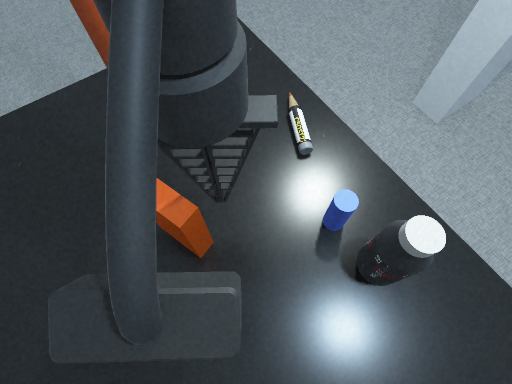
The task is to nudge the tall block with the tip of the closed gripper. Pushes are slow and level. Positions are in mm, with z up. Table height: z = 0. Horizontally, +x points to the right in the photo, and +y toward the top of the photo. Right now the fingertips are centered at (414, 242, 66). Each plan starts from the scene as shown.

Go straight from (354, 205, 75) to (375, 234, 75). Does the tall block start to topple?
Yes.

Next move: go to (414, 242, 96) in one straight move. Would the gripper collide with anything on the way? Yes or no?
No

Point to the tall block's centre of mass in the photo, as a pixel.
(177, 219)

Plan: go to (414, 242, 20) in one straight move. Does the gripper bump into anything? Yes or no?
No

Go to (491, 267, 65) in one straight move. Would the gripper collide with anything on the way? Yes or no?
No
